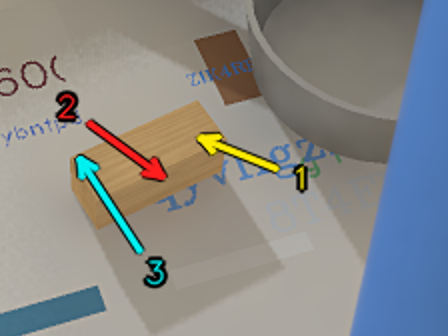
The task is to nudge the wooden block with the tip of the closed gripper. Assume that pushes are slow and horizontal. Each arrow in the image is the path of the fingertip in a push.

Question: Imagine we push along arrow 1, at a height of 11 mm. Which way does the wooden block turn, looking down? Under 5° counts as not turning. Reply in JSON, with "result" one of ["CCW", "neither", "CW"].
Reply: {"result": "CCW"}
